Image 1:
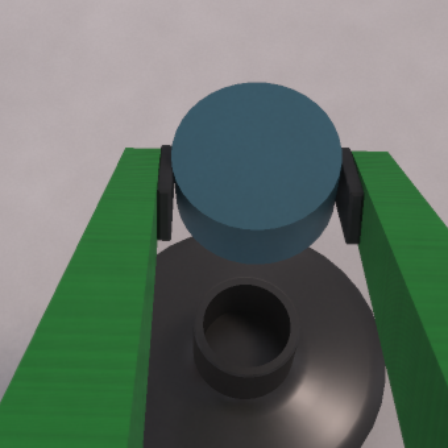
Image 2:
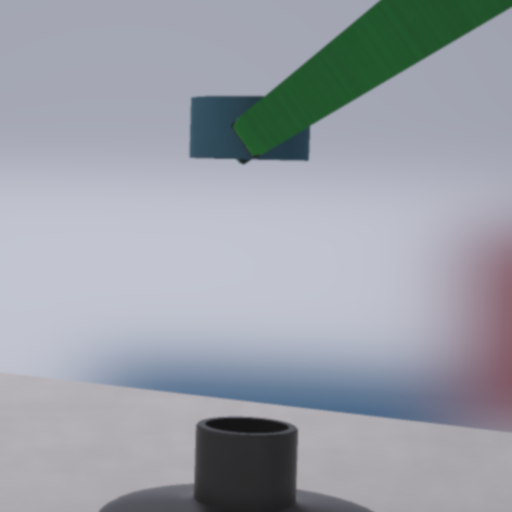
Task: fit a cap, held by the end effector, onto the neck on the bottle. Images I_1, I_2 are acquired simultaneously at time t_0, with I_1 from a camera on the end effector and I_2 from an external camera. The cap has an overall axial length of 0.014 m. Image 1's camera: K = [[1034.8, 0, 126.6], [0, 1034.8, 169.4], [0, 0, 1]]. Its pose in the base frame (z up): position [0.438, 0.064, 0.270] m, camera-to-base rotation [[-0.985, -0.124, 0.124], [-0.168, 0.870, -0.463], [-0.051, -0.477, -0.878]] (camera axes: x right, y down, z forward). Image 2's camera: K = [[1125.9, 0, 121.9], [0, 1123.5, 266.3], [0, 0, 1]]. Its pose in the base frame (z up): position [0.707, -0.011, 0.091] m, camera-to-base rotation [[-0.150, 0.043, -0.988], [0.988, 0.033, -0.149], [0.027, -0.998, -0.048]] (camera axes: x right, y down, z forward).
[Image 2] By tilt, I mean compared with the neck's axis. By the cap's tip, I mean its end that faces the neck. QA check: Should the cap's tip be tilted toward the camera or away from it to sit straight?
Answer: The tip should be tilted 3° toward the camera.
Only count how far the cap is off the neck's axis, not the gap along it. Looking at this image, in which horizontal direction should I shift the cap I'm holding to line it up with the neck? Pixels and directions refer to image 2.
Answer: To the right.
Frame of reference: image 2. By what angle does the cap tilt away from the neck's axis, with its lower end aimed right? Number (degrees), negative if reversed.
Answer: 0
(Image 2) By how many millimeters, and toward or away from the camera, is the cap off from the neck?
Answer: 1.9 mm toward the camera.
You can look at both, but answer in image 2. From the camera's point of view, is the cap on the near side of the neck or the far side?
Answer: The near side.
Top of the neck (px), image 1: (246, 325)
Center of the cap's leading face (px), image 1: (254, 192)
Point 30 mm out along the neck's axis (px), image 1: (254, 275)
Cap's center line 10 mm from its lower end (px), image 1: (255, 165)
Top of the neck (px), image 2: (246, 425)
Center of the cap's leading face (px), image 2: (248, 159)
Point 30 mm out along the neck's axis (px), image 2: (250, 301)
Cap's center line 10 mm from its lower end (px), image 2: (250, 117)
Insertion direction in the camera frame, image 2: [-0.03, 1.00, 0.05]
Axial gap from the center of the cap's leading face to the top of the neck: 64.0 mm
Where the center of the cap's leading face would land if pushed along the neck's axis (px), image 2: (240, 426)
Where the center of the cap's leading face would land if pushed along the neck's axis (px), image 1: (239, 317)
